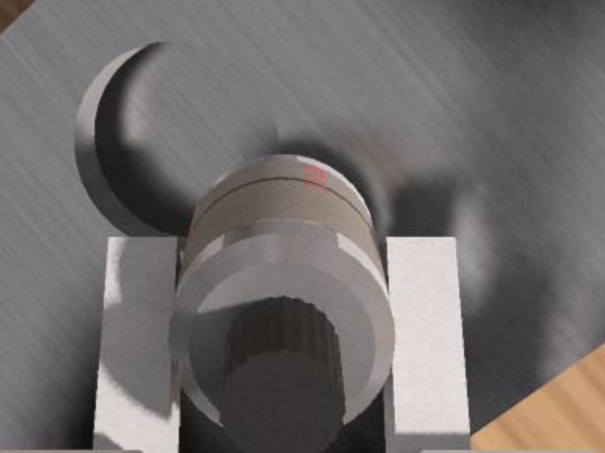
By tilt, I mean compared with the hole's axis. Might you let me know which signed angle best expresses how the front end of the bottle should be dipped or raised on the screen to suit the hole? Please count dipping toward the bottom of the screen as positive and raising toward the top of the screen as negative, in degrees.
+5.7°

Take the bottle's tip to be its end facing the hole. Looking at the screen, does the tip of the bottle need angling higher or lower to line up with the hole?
Lower

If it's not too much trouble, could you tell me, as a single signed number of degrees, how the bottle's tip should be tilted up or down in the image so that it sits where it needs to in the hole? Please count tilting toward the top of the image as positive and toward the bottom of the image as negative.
-5.7°

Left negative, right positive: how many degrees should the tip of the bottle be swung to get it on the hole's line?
10.7°

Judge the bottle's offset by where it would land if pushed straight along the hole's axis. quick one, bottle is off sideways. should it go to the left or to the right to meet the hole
to the left

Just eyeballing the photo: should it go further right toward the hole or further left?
It should go further left.

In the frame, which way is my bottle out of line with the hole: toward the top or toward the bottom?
bottom
